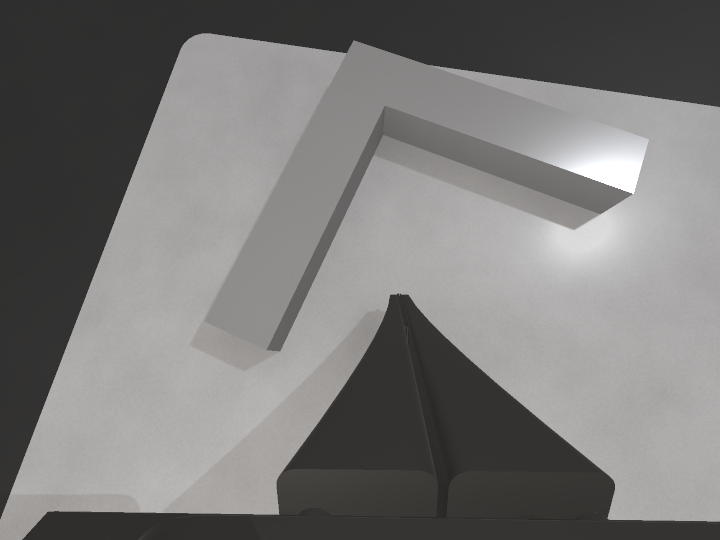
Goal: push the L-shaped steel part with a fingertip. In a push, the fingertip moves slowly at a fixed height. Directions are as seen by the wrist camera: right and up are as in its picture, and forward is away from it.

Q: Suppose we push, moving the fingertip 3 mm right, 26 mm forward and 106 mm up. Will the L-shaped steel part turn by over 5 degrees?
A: No.
